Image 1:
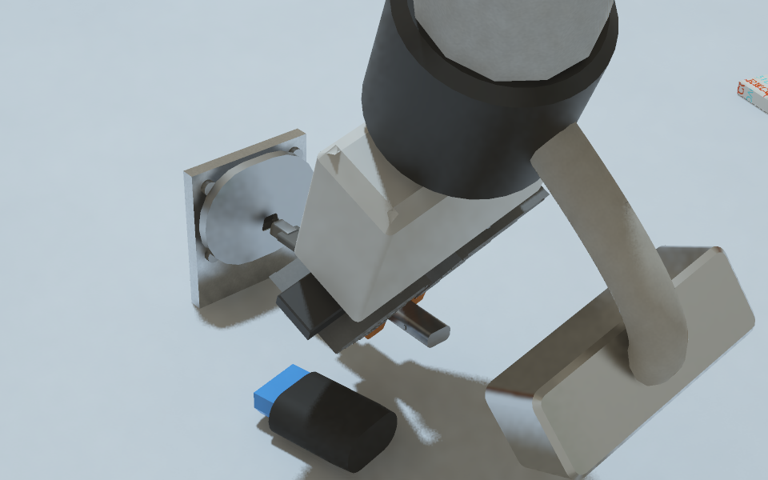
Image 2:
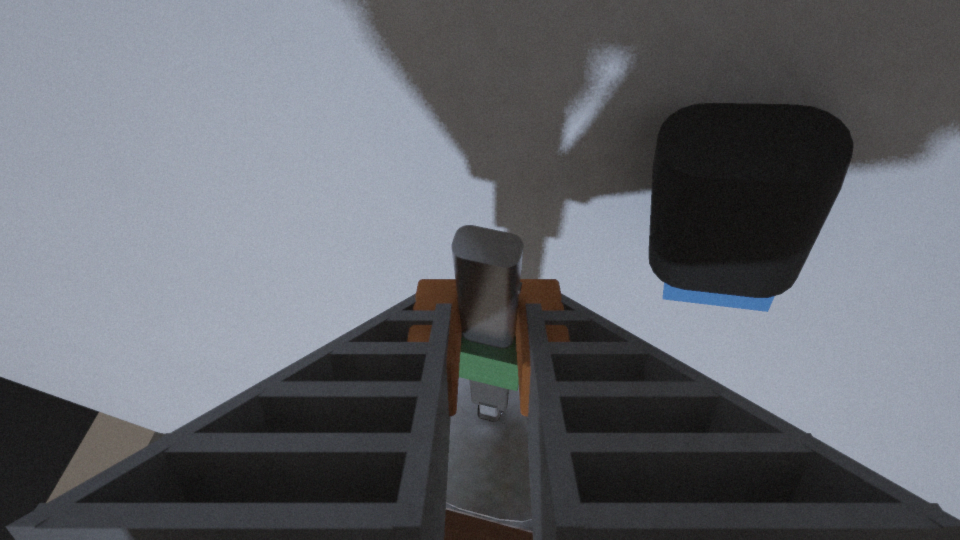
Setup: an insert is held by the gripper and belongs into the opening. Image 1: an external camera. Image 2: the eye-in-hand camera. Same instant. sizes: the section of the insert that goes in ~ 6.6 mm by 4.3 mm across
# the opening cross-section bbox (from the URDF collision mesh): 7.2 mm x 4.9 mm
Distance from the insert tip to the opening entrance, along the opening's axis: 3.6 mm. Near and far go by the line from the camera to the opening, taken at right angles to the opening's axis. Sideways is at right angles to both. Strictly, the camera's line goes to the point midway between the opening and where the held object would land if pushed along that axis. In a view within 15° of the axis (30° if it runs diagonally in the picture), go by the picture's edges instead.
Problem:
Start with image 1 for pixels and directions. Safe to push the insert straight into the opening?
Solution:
Yes. It's lined up and straight, so push it straight in.
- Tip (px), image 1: (277, 225)
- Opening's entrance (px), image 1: (271, 221)
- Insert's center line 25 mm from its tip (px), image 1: (322, 257)
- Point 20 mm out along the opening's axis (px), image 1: (306, 246)
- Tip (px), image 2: (489, 407)
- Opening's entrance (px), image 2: (489, 410)
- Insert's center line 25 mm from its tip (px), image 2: (489, 377)
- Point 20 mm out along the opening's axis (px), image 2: (489, 388)
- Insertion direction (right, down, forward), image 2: [0.00, 0.49, 0.87]
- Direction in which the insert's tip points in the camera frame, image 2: [0.01, 0.50, 0.87]
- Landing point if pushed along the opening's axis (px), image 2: (489, 411)
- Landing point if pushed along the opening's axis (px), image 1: (270, 221)
